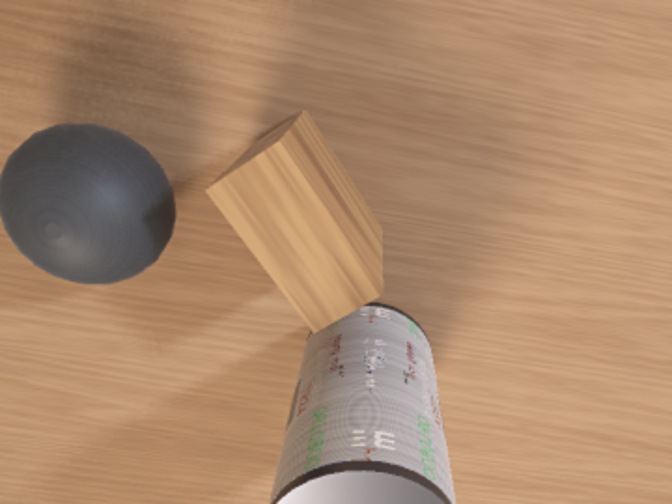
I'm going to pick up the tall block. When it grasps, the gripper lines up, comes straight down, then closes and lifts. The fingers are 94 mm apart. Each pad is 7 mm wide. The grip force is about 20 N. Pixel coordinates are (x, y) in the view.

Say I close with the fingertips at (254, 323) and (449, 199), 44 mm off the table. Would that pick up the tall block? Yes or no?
Yes
